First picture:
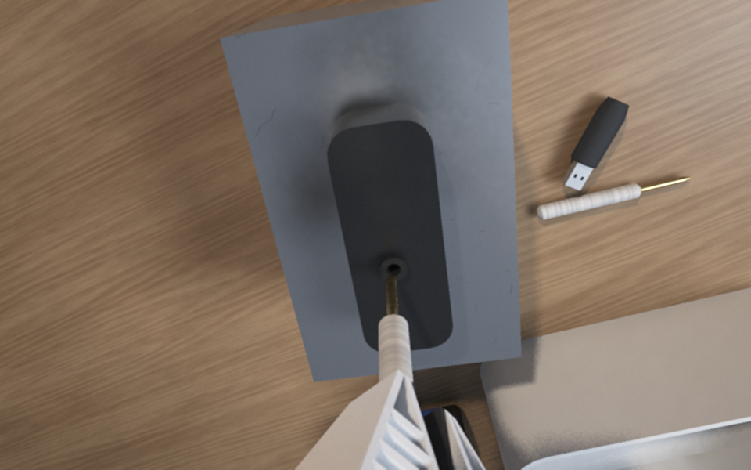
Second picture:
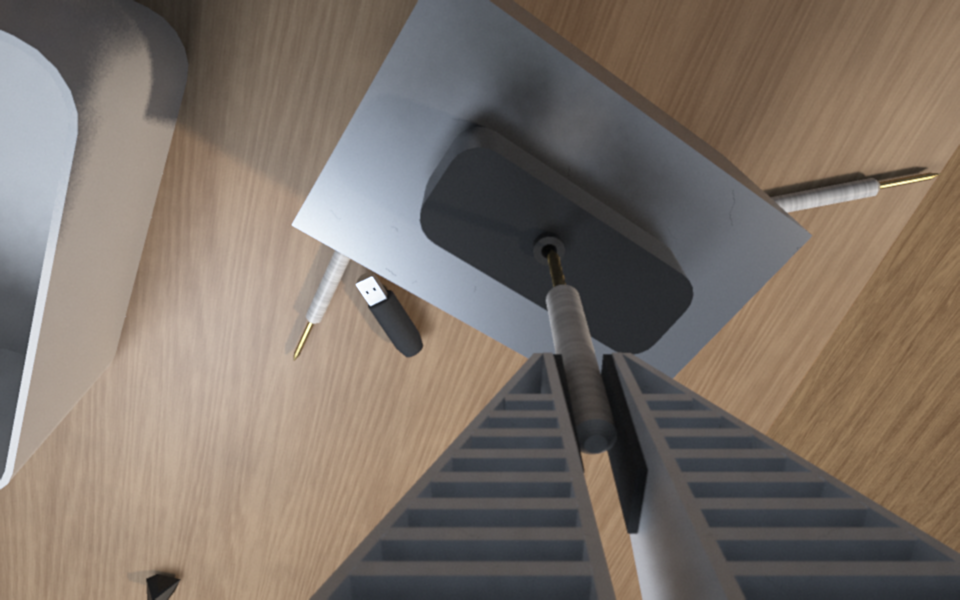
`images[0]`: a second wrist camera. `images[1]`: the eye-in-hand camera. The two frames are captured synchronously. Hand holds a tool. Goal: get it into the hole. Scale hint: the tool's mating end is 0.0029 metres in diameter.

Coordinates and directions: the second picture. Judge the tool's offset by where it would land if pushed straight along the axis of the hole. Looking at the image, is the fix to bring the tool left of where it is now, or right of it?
The fix is to bring it left.
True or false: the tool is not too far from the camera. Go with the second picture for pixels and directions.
True
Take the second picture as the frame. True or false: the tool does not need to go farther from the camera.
False
